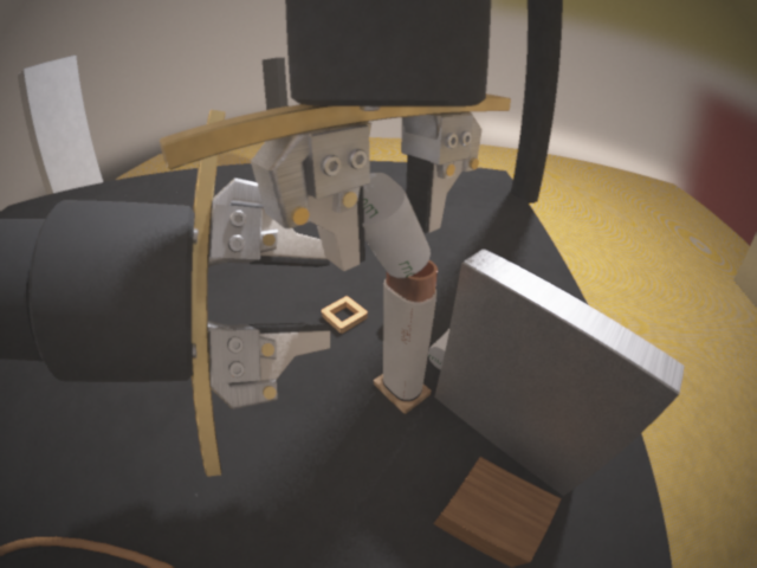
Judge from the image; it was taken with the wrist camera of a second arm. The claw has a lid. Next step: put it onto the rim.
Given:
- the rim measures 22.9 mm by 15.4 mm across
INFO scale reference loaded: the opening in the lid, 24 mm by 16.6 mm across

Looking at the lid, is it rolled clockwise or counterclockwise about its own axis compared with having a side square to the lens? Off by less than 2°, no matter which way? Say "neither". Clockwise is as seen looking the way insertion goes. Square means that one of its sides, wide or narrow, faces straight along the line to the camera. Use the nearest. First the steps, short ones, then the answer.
Across its leading end, its midline runs from (381, 264) to (420, 237)
Square to the camera, that would run from (380, 262) to (422, 239)
So it's rolled about 8° counterclockwise
=> Counterclockwise
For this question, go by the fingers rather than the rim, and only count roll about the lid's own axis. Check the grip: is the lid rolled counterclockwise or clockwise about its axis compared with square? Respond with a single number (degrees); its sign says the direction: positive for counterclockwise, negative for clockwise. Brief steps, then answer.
Across its leading end, its midline runs from (381, 264) to (420, 237)
Square in the fingers, that would run from (385, 268) to (416, 234)
So it's rolled about 16° clockwise
=> -16
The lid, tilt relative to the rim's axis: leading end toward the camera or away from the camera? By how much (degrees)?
Away, 21°
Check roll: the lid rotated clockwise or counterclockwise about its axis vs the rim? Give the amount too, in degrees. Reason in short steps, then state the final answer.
Across its leading end, its midline runs from (381, 264) to (420, 237)
Matched to the rim, that would run from (385, 268) to (416, 234)
So it's rolled about 16° clockwise
=> Clockwise, 16°
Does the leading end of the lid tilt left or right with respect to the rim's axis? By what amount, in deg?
Right, 20°
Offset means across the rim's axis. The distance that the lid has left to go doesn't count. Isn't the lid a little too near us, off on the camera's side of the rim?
Yes
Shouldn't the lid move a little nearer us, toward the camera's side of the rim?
No
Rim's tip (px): (411, 263)
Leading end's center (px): (401, 251)
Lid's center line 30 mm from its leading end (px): (371, 197)
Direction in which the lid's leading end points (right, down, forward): [0.37, 0.51, 0.77]
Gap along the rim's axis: 8.3 mm
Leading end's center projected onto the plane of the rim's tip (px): (400, 268)
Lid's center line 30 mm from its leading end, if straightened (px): (404, 177)
